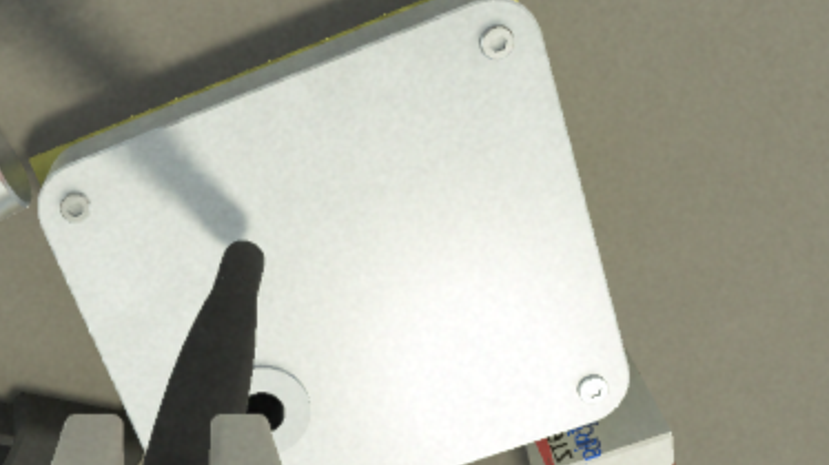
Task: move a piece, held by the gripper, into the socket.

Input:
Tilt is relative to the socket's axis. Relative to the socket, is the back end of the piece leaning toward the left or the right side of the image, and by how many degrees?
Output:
Toward the left side, 7 degrees
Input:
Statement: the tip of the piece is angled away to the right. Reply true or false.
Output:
true
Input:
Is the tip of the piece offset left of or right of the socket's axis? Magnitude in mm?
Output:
0.4 mm left
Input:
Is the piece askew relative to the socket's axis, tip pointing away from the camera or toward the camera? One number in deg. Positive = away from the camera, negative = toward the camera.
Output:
-2
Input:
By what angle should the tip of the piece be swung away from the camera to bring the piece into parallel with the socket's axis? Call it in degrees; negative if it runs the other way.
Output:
2
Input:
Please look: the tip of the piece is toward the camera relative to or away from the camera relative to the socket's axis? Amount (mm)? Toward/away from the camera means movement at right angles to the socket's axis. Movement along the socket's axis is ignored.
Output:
24.4 mm toward
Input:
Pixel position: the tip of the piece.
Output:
(243, 259)
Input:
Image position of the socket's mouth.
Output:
(261, 413)
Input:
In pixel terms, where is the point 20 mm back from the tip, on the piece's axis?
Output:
(226, 322)
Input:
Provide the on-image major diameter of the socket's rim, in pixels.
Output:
45
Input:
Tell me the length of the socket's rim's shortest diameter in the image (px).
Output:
40
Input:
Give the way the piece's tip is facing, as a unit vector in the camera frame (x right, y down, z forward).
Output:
[0.15, -0.47, 0.87]
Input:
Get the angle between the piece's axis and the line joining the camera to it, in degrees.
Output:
21
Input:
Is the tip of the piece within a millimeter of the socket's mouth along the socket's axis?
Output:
No
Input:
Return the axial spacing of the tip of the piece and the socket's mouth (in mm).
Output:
4.8
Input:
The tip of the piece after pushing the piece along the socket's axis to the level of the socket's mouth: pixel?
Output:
(242, 248)
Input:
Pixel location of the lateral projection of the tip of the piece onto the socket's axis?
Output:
(263, 428)
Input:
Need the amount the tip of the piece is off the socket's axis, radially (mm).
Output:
24.4
